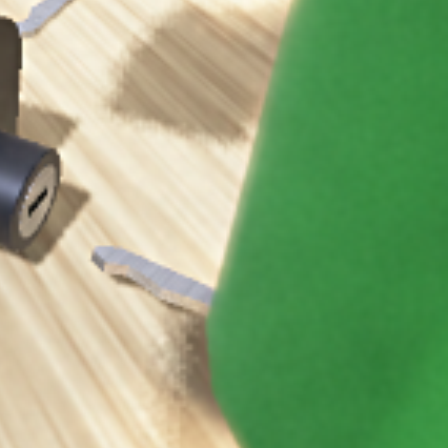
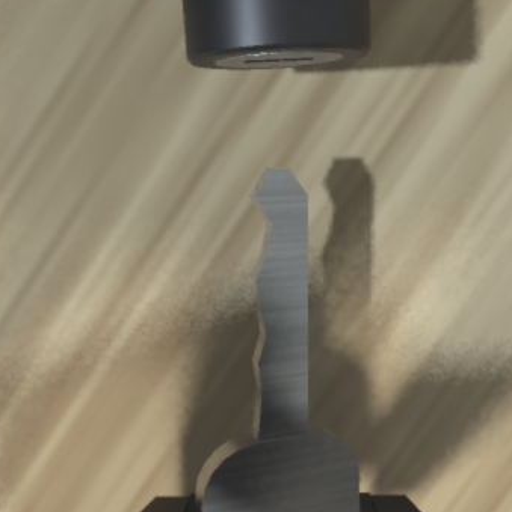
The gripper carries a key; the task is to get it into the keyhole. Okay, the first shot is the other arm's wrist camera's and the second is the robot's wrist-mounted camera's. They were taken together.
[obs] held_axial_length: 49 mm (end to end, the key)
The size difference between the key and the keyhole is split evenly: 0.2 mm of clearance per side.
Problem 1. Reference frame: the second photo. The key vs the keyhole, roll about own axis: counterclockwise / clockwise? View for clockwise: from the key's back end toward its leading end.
Clockwise
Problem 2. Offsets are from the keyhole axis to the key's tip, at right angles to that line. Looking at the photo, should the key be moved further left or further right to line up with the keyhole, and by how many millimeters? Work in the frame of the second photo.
Further right, 1 mm
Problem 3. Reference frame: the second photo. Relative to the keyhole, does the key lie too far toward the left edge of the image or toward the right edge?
It lies too far toward the left edge.
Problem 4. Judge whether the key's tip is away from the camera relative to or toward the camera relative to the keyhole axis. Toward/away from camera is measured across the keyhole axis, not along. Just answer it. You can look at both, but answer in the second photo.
Away
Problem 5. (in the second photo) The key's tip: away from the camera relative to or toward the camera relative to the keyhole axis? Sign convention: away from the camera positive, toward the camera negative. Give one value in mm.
6
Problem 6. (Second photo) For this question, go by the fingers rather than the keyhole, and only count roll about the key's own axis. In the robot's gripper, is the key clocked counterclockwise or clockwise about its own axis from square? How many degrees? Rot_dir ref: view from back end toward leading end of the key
Clockwise, 21°
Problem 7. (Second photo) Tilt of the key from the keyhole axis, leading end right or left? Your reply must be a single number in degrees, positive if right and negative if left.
3
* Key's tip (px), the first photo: (94, 252)
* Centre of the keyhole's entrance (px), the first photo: (37, 201)
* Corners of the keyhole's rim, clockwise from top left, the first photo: (47, 184), (46, 195), (27, 219), (28, 208)
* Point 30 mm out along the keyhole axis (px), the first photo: (226, 273)
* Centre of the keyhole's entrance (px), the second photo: (279, 60)
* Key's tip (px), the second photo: (277, 167)
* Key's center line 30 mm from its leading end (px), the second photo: (279, 432)
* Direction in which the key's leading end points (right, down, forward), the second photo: [-0.01, -0.98, -0.18]
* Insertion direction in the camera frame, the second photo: [-0.05, -0.98, -0.18]
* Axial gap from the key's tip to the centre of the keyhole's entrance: 10 mm
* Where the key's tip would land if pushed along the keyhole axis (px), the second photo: (271, 66)
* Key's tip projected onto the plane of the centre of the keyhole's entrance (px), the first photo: (35, 228)
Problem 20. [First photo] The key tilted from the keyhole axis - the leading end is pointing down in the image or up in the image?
Up
